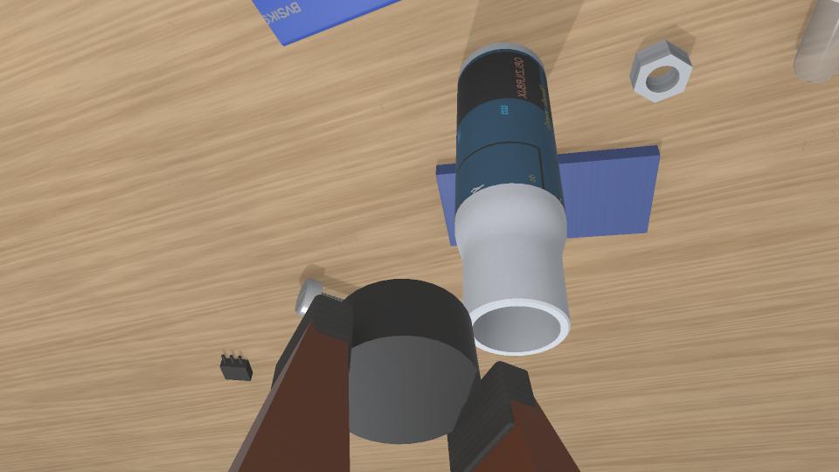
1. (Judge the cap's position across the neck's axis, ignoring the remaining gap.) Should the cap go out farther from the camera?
Yes
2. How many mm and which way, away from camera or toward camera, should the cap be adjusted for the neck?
15.0 mm away from the camera.
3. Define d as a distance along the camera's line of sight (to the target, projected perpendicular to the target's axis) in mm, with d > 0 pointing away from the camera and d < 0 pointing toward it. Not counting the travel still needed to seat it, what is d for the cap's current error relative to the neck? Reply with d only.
-15.0
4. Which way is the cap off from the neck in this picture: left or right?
left
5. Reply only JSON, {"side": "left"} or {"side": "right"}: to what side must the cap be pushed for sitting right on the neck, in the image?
{"side": "right"}
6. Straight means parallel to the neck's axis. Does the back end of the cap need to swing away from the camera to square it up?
Yes
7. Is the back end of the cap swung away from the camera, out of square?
No
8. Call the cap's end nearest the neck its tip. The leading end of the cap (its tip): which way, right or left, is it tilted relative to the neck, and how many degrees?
Left, 5.9°
